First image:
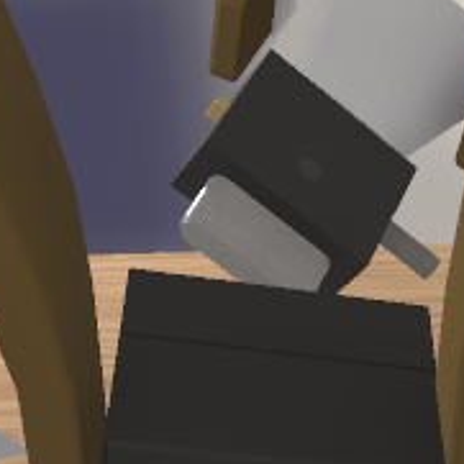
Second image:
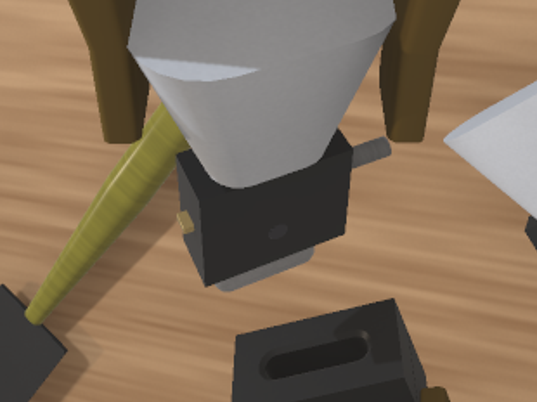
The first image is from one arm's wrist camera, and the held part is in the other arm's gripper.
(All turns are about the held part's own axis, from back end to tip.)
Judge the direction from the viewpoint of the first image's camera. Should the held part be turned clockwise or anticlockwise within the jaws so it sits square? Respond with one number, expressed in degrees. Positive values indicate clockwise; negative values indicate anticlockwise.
-24
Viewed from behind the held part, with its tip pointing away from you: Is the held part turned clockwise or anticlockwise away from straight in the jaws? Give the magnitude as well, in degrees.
Anticlockwise, 24°
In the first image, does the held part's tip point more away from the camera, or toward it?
Toward
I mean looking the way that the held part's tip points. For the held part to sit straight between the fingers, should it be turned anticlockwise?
No
